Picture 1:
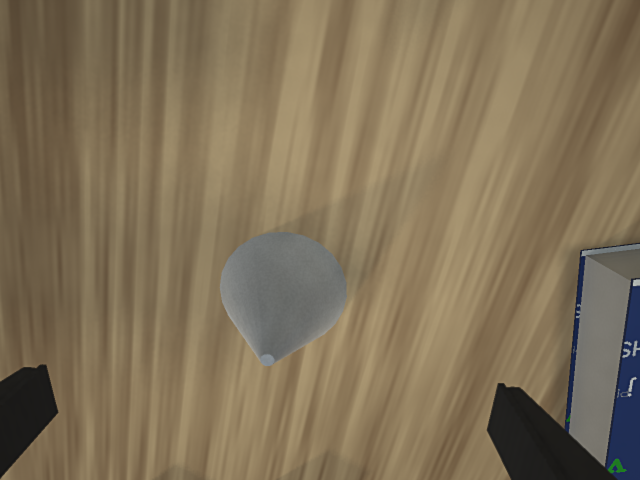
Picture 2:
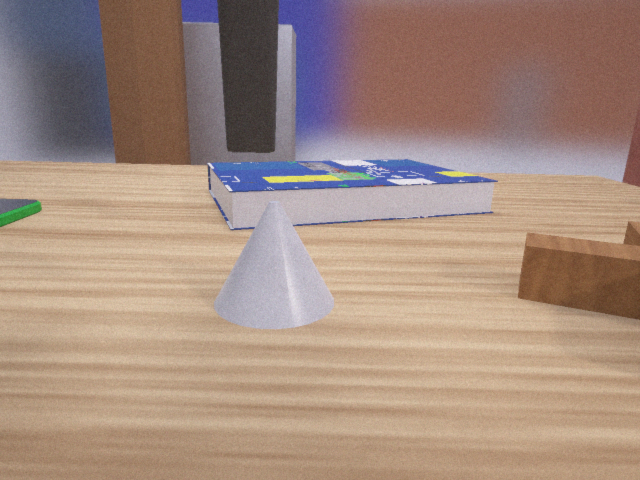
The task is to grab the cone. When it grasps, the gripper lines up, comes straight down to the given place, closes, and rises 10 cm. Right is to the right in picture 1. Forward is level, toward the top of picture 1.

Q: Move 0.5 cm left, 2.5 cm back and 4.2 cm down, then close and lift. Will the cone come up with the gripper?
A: No.
